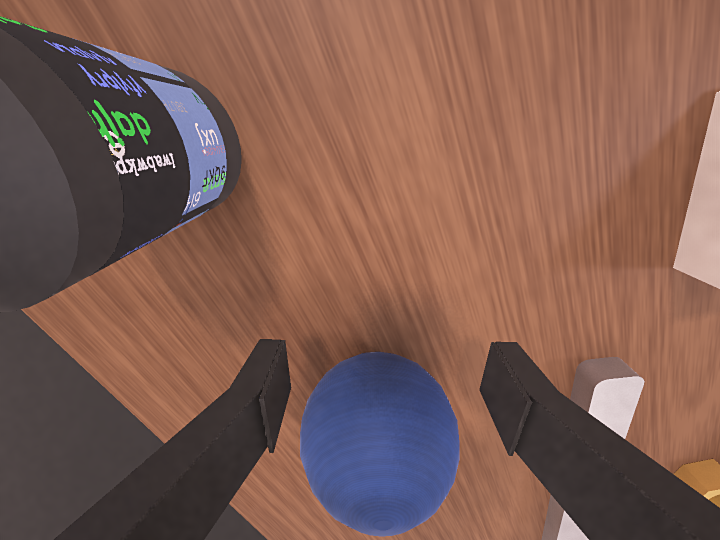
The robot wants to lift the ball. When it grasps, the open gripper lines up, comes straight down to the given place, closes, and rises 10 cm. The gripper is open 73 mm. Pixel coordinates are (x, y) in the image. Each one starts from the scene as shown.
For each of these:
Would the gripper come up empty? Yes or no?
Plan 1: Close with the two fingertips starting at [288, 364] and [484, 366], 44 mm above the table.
Yes
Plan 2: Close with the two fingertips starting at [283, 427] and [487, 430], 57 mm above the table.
Yes
